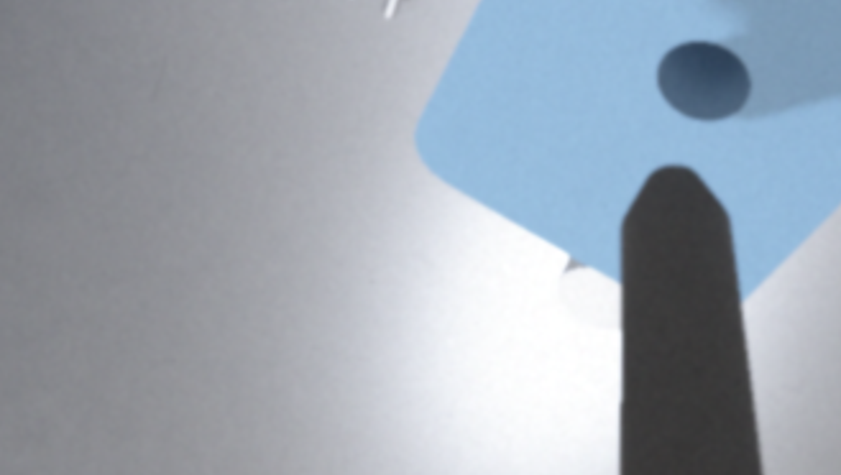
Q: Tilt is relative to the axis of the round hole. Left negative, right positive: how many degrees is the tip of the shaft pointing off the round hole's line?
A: -14°
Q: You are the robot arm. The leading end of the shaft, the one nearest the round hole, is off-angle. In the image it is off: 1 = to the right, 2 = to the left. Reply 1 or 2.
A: 2
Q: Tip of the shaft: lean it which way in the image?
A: Right
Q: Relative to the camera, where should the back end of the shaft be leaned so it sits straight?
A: Away from the camera
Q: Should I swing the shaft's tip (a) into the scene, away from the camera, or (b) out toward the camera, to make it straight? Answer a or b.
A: b
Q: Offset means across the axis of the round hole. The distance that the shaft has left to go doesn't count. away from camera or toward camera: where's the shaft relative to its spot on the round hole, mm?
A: away from camera, 5.0 mm
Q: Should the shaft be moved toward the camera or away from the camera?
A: toward the camera
